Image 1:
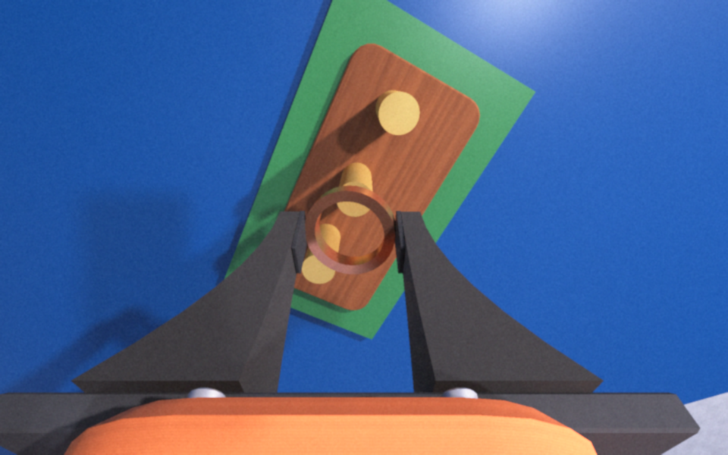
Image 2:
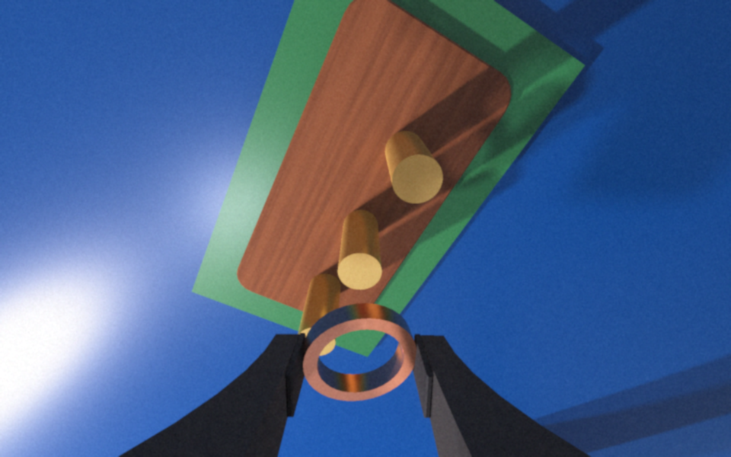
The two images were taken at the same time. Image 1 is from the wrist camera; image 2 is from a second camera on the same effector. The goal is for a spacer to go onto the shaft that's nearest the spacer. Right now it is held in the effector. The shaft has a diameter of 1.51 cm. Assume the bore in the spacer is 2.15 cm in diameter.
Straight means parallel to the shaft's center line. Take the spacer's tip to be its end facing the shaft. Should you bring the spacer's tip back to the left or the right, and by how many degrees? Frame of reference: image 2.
The right, 8°
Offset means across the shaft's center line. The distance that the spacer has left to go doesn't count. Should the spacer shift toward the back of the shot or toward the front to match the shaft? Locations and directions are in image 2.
Toward the front
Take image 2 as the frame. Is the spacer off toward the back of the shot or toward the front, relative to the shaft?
Toward the back
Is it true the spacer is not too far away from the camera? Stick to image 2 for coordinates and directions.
No
